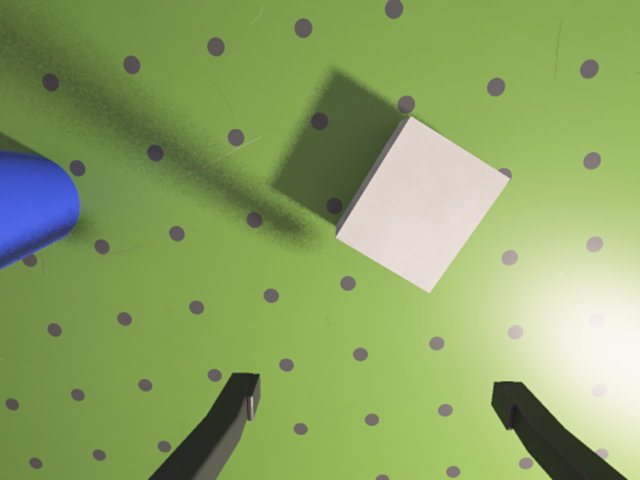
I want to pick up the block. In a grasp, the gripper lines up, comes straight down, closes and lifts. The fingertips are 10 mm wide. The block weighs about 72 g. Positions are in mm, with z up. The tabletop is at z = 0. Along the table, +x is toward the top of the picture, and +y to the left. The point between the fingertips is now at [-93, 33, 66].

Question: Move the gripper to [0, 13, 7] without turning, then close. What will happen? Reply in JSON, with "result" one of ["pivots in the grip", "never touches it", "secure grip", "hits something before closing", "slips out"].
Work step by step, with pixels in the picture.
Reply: Open fingertips: [321, 137] and [507, 138]
Their height above the table: 7 mm
Way in: clear.
The fingers overlap it by 20 mm from their tips.
They meet a corner or a slope.
That's too steep for friction to hold.
Answer: {"result": "slips out"}

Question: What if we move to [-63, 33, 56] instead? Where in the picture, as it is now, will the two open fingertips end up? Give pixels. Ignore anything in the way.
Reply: [262, 301] and [489, 306]

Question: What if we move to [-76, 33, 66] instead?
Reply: [259, 343] and [496, 350]

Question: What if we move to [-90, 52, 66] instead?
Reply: [211, 378] and [440, 385]

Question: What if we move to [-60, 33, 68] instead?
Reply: [258, 304] and [504, 311]

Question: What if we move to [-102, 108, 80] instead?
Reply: [44, 425] and [285, 434]

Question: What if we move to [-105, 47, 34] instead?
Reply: [246, 367] and [432, 373]

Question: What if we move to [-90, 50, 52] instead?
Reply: [225, 359] and [435, 365]

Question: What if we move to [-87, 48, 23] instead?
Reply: [246, 321] and [426, 325]
